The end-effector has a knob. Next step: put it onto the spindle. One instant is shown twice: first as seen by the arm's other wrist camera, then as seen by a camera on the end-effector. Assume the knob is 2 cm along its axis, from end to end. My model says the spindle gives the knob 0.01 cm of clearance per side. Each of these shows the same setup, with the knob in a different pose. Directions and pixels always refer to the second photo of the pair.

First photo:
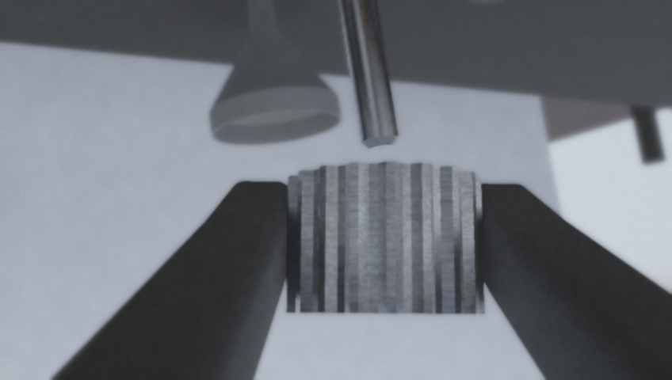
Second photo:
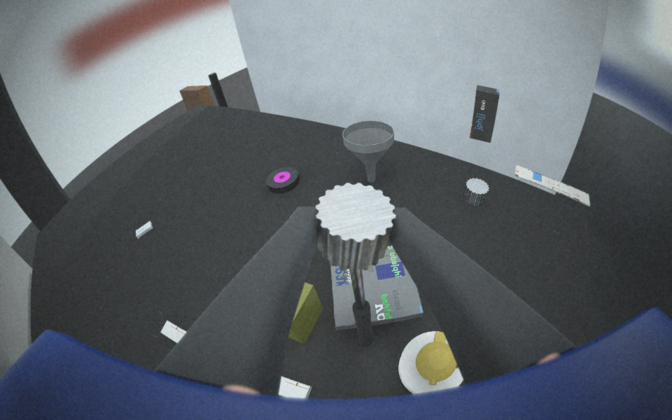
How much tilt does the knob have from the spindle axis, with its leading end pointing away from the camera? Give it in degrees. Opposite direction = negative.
2.5

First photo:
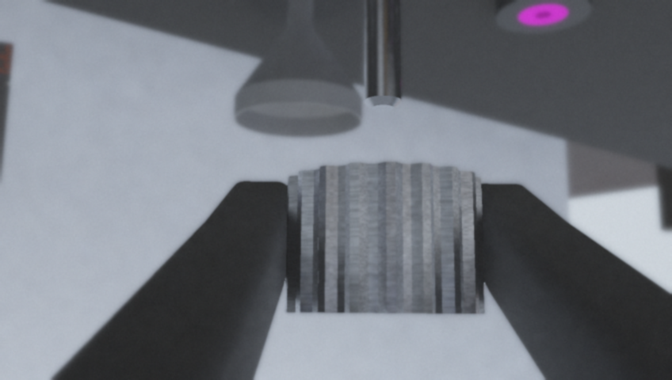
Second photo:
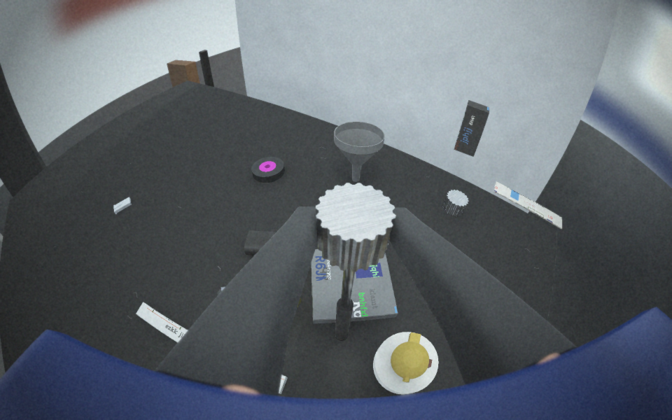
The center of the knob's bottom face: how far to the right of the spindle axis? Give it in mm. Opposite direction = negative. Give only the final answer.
0.0
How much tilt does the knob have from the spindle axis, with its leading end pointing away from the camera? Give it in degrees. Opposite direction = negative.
0.0

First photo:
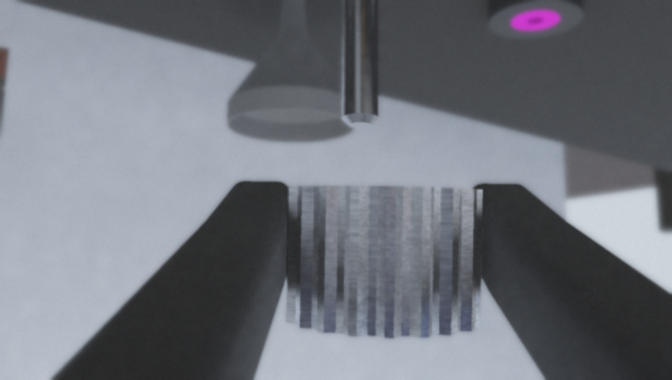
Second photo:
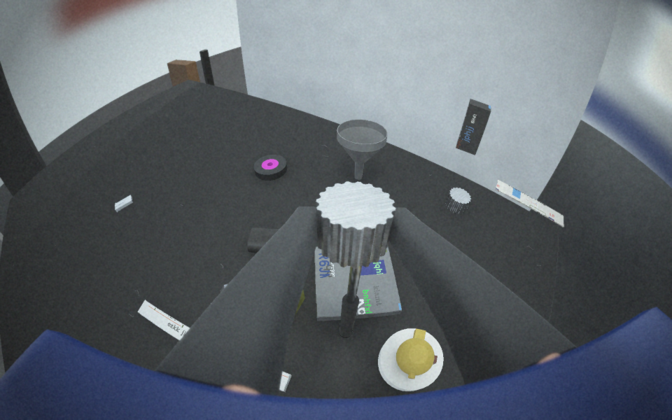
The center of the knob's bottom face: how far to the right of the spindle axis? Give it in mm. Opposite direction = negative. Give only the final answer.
-3.0
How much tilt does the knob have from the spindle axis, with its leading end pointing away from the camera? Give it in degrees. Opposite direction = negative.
-8.6
